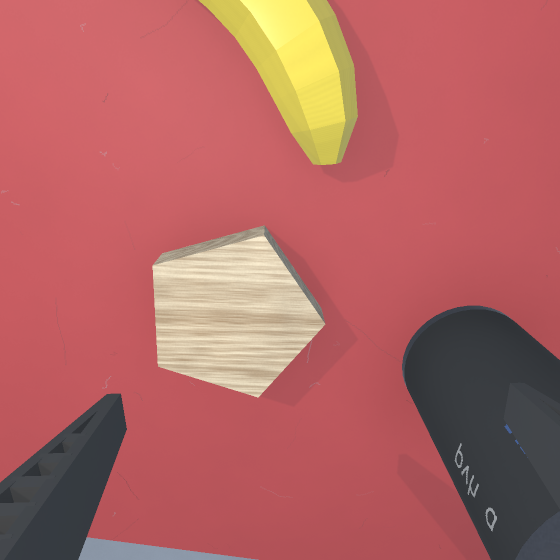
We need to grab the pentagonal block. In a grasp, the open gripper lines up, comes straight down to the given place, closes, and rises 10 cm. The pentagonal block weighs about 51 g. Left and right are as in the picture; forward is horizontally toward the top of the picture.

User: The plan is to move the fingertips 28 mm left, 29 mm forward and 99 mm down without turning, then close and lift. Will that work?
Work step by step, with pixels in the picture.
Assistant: Open fingertips: (120, 224) and (350, 219)
Their height above the table: 6 mm
Way in: clear.
The fingers overlap it by 12 mm from their tips.
They only catch its edge, so the first finger pushes it aside.
Answer: No
